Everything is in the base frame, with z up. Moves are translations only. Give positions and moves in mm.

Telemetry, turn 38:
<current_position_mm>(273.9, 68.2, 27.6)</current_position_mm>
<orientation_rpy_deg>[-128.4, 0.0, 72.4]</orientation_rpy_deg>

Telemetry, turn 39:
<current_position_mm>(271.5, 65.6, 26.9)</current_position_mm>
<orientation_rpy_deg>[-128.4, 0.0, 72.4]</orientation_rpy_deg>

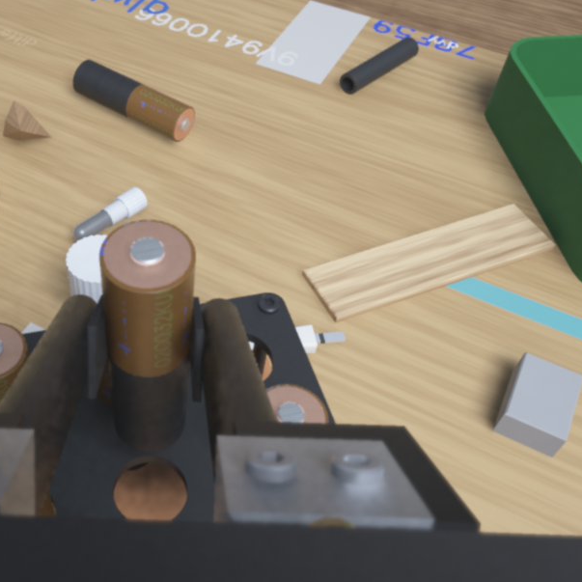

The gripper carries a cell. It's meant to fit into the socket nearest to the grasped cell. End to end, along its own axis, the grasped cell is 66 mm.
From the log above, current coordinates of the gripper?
(271.5, 65.6, 26.9)

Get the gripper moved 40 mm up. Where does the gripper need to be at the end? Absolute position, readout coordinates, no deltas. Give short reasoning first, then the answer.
Now at (271.5, 65.6, 26.9)
Move by (0.0, 0.0, 40.0)
x: 271.5 + 0.0 = 271.5
y: 65.6 + 0.0 = 65.6
z: 26.9 + 40.0 = 66.9
Answer: (271.5, 65.6, 66.9)
